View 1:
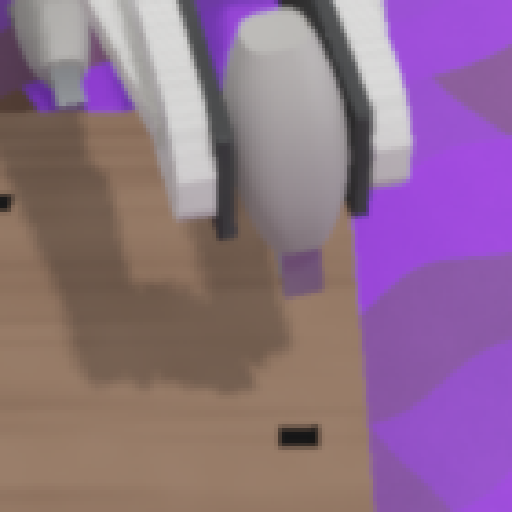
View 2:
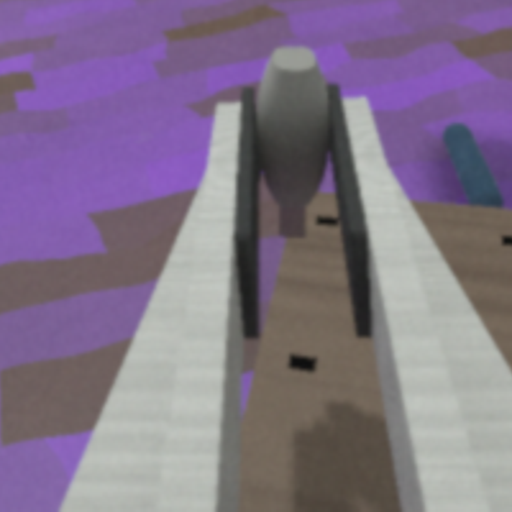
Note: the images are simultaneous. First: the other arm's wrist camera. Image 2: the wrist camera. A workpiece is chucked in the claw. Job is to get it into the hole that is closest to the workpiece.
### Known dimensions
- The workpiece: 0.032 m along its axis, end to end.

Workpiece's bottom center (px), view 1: [302, 286]
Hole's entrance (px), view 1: [298, 436]
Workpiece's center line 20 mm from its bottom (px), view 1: [285, 132]
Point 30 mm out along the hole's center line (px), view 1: [301, 256]
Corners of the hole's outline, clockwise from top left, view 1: [277, 425], [319, 425], [320, 447], [277, 448]
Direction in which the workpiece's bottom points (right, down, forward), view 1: [0.11, 0.76, 0.64]
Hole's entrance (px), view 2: [302, 363]
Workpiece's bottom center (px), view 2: [292, 231]
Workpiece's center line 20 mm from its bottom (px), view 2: [293, 126]
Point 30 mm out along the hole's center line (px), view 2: [291, 206]
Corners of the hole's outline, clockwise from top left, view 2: [290, 353], [317, 357], [315, 373], [287, 368]
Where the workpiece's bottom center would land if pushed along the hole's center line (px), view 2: [301, 362]
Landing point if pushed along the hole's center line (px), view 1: [299, 436]
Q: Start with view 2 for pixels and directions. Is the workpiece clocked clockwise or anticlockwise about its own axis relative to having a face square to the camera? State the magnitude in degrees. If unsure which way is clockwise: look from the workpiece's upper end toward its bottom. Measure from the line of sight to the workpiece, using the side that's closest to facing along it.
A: Can't tell exactly from this view: probably between 16° clockwise and 13° anticlockwise. I'd look again from closer, or from another side.
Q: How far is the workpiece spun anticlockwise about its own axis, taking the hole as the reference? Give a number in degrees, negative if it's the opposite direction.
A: 11
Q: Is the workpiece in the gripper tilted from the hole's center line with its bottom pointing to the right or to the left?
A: Left
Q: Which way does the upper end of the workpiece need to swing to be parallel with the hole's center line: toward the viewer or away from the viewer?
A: Away
